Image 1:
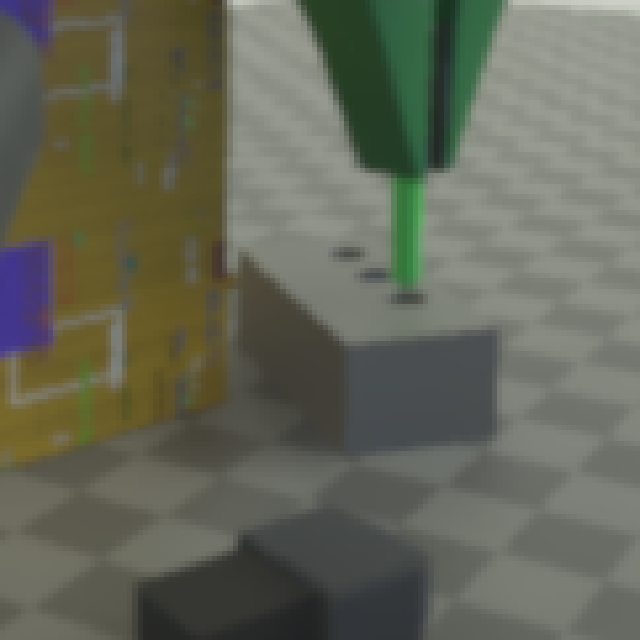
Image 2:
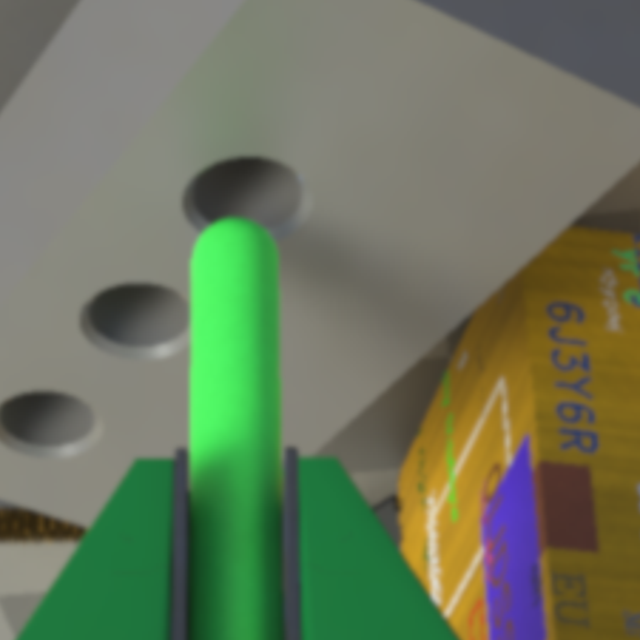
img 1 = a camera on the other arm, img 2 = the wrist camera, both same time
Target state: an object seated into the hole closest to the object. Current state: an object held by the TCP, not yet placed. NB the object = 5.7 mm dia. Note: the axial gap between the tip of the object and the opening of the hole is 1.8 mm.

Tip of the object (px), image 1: (405, 286)
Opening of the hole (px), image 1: (404, 297)
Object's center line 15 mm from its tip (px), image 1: (407, 209)
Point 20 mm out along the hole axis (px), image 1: (407, 194)
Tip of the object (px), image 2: (235, 229)
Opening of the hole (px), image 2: (247, 202)
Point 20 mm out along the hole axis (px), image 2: (248, 446)
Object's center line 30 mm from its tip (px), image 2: (236, 614)
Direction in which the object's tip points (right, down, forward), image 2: [0.02, -0.86, 0.50]
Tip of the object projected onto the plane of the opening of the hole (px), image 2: (235, 208)
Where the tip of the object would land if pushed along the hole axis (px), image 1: (404, 295)

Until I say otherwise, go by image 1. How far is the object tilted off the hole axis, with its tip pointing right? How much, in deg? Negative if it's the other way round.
0

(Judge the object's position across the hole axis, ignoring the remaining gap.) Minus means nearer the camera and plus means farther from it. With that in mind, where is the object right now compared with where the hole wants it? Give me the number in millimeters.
+1.0 mm
